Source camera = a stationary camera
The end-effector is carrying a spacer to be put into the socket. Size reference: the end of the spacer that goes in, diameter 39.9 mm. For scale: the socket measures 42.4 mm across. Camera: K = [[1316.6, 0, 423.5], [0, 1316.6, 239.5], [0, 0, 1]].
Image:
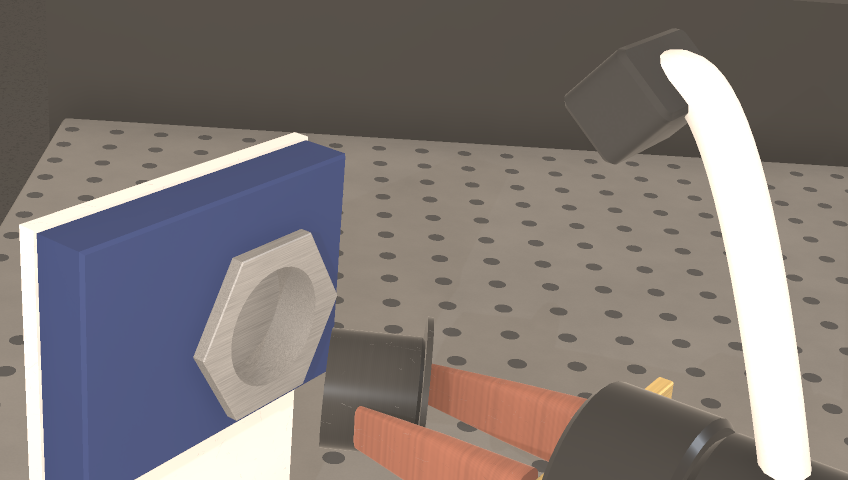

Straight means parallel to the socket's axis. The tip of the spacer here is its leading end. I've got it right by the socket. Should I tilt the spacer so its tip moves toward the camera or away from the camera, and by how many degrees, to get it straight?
Tip away from the camera, 30°
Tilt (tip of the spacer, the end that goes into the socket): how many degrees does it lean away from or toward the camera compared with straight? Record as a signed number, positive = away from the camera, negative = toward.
-30°
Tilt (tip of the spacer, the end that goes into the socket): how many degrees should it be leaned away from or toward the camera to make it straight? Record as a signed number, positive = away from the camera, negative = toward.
30°
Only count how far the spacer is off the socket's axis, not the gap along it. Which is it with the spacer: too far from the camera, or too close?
Too far from the camera, 10 mm.
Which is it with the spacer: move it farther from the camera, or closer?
Move it closer to the camera, 10 mm.
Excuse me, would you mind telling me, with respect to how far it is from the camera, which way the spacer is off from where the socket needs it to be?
Too far from the camera
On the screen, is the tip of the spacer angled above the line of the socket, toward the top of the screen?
No
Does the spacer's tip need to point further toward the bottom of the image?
No
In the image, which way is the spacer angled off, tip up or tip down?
Tip down
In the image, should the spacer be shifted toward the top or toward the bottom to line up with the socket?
Toward the top
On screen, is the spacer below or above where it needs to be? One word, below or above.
below
